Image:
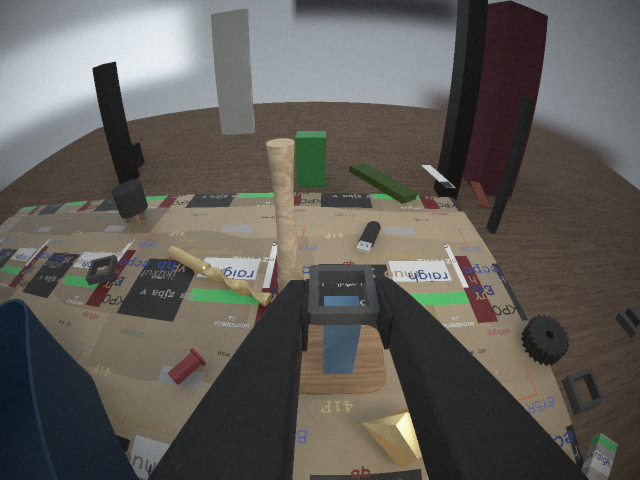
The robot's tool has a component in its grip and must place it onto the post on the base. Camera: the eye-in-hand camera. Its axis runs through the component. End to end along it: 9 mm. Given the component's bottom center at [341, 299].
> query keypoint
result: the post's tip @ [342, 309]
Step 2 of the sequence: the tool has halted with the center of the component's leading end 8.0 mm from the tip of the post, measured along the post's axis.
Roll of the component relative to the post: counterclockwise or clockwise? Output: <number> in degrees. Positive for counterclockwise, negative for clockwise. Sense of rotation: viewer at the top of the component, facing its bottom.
0
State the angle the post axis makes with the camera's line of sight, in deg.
39
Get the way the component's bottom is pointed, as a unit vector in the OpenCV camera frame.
[0.00, 0.80, 0.60]
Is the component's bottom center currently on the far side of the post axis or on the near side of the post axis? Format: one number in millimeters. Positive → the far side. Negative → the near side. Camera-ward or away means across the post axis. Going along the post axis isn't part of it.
-0.4
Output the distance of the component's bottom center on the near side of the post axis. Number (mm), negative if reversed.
0.4
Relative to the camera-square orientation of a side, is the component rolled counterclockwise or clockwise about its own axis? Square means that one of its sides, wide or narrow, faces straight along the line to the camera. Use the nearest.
Counterclockwise
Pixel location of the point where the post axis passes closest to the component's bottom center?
[343, 299]
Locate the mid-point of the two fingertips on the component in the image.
[341, 293]
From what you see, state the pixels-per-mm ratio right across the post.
2.0
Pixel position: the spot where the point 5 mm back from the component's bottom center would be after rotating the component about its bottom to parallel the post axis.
[342, 292]
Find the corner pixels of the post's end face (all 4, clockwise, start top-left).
[324, 296], [358, 295], [361, 323], [324, 323]
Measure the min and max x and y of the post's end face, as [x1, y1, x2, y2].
[324, 295, 361, 323]
